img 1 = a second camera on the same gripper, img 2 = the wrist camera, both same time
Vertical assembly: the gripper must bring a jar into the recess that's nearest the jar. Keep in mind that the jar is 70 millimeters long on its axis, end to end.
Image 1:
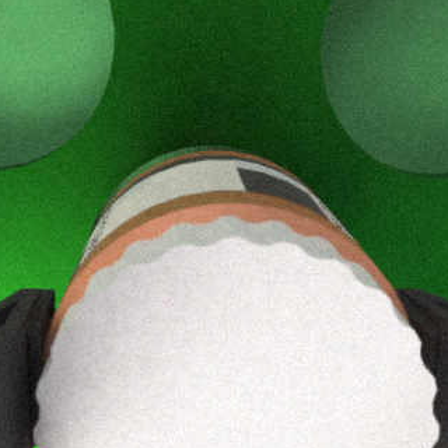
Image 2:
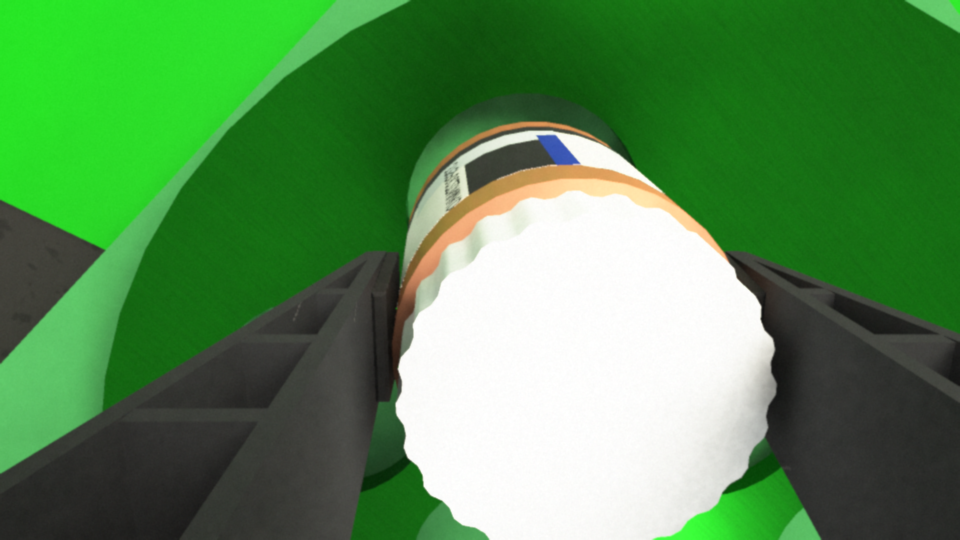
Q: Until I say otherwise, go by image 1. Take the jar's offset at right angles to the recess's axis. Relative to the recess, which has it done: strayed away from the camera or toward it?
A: toward
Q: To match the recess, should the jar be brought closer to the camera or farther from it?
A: Farther
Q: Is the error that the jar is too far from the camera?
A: No
